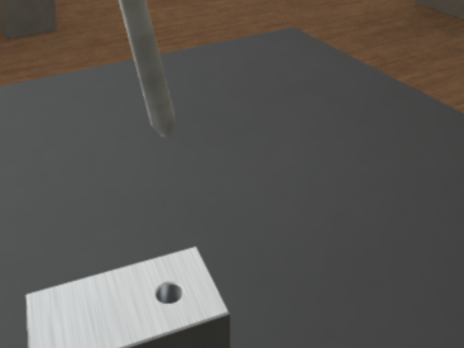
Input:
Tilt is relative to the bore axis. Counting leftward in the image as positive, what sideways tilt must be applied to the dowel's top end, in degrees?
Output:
-12°
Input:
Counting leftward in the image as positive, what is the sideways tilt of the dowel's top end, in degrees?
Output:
12°
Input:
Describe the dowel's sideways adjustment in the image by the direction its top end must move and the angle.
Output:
Right, 12°
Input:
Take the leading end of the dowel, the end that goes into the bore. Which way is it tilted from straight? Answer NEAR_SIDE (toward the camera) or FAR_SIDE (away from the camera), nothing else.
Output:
FAR_SIDE
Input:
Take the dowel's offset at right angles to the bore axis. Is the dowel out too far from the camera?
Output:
No
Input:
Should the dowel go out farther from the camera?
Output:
Yes
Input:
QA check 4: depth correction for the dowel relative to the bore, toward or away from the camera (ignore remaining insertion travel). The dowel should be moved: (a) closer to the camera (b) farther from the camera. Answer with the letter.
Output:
b
